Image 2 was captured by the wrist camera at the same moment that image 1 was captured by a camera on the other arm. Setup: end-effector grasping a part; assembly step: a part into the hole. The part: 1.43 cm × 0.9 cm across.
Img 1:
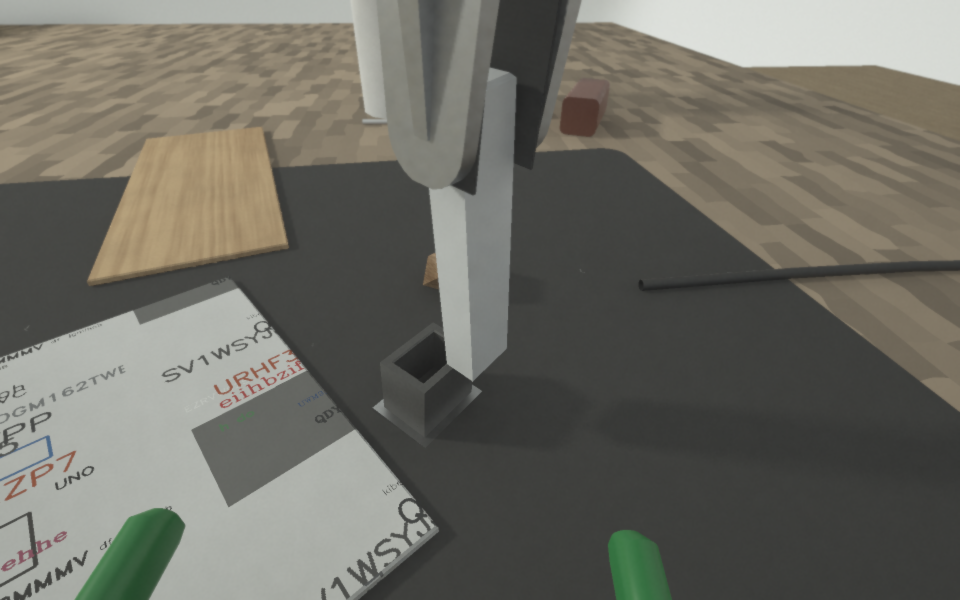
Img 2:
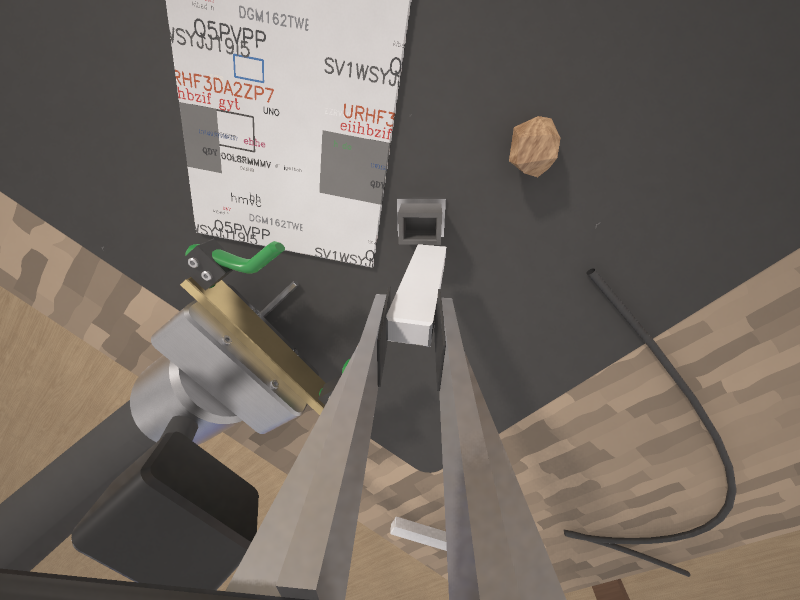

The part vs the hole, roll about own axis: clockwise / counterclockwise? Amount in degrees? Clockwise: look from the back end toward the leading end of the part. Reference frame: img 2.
3 degrees clockwise
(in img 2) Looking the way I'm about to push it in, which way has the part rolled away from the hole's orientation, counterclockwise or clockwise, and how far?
Clockwise, 3°.
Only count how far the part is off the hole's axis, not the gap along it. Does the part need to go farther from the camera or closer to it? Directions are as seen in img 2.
Closer to the camera, by 12 mm.
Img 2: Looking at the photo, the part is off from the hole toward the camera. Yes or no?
No
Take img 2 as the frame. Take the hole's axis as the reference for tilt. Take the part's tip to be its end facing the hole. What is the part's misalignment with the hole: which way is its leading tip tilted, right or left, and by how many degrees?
Right, 6 degrees
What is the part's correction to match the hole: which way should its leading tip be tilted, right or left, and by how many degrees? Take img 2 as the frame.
Left, 6 degrees
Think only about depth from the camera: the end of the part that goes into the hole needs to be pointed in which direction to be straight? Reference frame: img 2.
Toward the camera
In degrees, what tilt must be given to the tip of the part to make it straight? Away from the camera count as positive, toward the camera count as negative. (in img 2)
-2°
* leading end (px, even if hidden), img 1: x=477, y=358
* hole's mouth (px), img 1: x=429, y=355
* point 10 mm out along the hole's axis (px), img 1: x=429, y=328
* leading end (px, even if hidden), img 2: x=431, y=253
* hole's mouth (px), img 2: x=419, y=229
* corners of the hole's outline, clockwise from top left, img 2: x=403, y=218, x=436, y=218, x=435, y=239, x=403, y=239
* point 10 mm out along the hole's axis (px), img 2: x=419, y=235
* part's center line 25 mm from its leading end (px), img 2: x=425, y=272
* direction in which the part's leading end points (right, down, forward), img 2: [0.19, -0.47, 0.86]
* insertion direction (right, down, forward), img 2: [0.09, -0.51, 0.86]
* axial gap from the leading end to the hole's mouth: 2 mm
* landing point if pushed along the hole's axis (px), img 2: x=431, y=251
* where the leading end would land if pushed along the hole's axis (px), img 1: x=476, y=363
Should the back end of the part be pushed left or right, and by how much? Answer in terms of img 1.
Right, 5°
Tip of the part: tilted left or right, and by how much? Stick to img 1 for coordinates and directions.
Right by 5°
